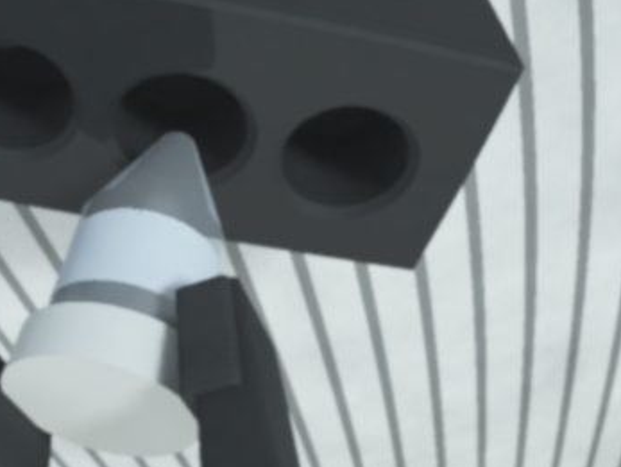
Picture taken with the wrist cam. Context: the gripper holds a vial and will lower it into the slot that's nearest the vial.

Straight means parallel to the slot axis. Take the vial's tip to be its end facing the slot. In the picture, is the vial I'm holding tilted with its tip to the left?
No

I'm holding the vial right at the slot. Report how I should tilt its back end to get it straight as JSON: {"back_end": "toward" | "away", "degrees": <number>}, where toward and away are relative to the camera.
{"back_end": "toward", "degrees": 4.6}

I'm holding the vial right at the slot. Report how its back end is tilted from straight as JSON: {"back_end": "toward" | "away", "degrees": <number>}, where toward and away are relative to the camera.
{"back_end": "away", "degrees": 4.6}

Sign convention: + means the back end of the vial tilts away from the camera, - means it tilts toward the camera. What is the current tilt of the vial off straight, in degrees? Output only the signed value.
+4.6
